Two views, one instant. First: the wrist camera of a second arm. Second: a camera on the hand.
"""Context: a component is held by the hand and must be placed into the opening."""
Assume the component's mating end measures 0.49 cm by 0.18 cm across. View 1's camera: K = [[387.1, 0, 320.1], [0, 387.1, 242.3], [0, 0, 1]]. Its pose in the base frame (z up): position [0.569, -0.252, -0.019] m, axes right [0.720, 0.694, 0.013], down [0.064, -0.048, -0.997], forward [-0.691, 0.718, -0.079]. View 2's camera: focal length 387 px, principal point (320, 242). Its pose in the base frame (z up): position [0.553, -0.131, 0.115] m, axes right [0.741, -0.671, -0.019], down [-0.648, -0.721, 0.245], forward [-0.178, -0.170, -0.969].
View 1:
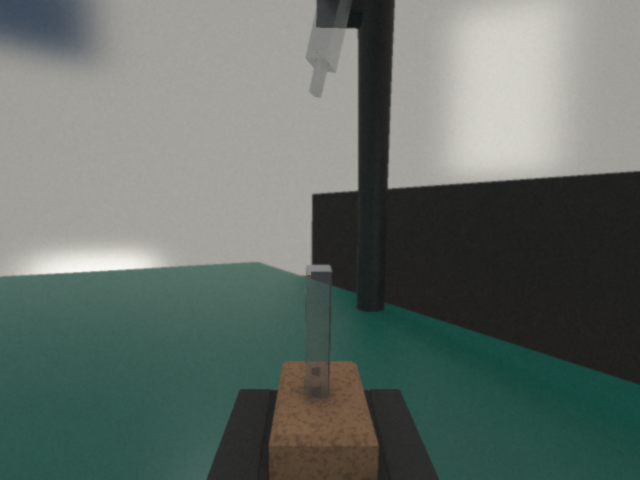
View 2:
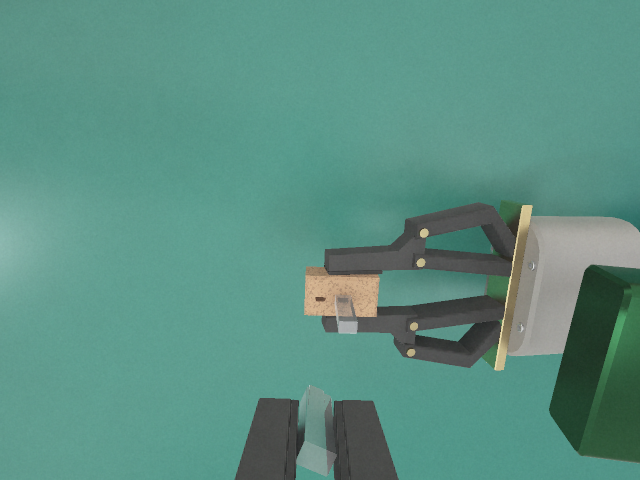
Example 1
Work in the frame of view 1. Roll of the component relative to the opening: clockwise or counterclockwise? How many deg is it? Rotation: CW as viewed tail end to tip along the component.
22 degrees clockwise
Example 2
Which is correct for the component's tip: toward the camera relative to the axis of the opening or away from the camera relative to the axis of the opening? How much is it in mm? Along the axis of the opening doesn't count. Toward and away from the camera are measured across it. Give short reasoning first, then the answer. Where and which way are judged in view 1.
View 1: tip at (314, 94), opening at (315, 371)
View 2: tip at (315, 389), opening at (320, 299)
Let g be the gap along the axis, d the offset away from view 1's camera, and s the offset to the right in view 1
s ≈ -1.3 mm
In view 1 it looks 64.4 mm out along the axis: 0.91 g + 0.42 d = 64.4
In view 2 it looks -2.9 mm across the axis (right is positive): -0.99 d + 0.1 s = -2.9
Solving: g = 69.5 mm, d = 2.8 mm
Final answer: 2.8 mm away
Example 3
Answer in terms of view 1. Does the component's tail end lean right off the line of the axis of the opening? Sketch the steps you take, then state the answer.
Tip at (314, 94)
20 mm back along its center line: (333, 10)
If it were straight, that would be at (315, 7)
The difference has a component of 17.6 px right
At about 4.17 px/mm, that's 17.6 / 4.17 = 4.2 mm
Its tail end leans asin(4.2 / 20) = 12° that way, so its tip points left
Final answer: Yes
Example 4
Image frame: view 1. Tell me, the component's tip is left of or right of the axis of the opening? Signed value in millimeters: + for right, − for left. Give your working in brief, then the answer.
Tip at (314, 94), opening at (315, 371)
Gap along the axis ≈ 69.9 mm
Pushed straight in, it lands at (311, 366)
Its miss has a component of 5.0 px left
Scale that way ≈ 3.81 px/mm
Offset = 5.0 / 3.81 = 1.3 mm
Final answer: -1.3
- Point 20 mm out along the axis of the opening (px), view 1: (317, 296)
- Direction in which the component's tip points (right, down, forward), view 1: [-0.23, 0.97, 0.10]
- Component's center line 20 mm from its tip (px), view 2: (315, 422)
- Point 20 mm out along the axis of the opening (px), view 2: (321, 317)
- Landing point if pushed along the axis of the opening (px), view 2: (314, 301)
